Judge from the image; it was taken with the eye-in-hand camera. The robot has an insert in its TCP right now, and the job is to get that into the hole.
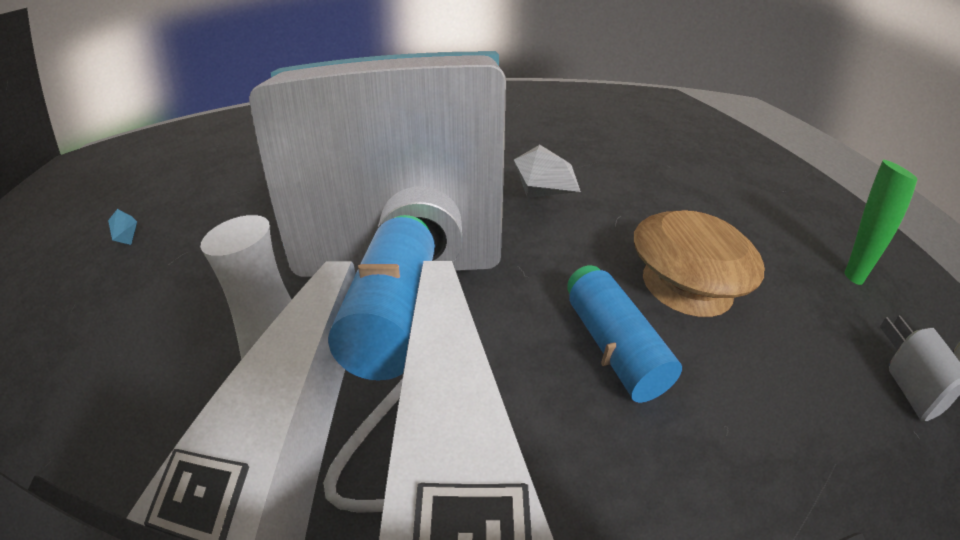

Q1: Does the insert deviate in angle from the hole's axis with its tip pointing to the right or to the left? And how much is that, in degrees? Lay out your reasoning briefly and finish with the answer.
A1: Tip at (406, 236)
50 mm back along its center line: (376, 329)
If it were straight, that would be at (394, 345)
The difference has a component of 18.7 px to the left
At about 4.16 px/mm, that's 18.7 / 4.16 = 4.5 mm
Its tail end leans asin(4.5 / 50) = 5° that way, so its tip points to the right
Answer: 5 deg right
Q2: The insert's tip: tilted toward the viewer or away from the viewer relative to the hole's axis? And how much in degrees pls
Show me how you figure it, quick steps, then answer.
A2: If it were straight, the insert would be seen about 32° from end-on
It's seen about 27° from end-on
Its tail end leans 32 - 27 = 5° toward the viewer, so its tip points away from the viewer
Answer: 5 deg away
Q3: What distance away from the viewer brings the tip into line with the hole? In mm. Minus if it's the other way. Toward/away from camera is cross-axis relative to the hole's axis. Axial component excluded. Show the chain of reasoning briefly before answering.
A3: Tip at (406, 236), hole at (419, 241)
Gap along the axis ≈ 2.9 mm
Pushed straight in, it lands at (407, 231)
Its miss has a component of 8.1 px toward the viewer
Scale that way ≈ 2.48 px/mm
Offset = 8.1 / 2.48 = 3.3 mm
Answer: 3.3
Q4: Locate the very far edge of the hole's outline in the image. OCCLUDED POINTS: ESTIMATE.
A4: (416, 261)
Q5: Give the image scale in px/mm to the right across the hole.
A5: 2.9
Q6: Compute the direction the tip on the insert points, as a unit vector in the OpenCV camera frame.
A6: [0.00, -0.51, 0.86]
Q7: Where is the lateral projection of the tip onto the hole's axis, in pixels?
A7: (418, 245)
